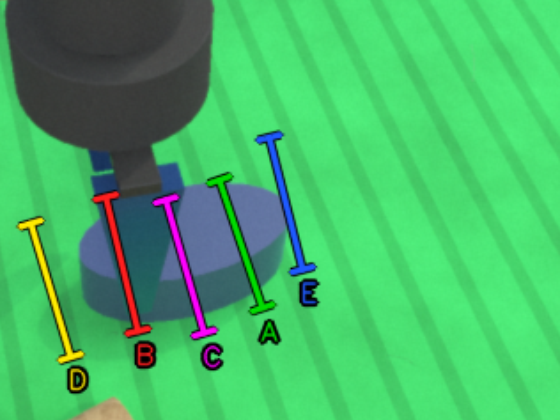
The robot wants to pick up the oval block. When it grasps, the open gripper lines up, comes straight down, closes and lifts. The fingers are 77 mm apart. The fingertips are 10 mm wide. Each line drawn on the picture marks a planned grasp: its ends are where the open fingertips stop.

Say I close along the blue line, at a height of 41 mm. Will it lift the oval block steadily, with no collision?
No.
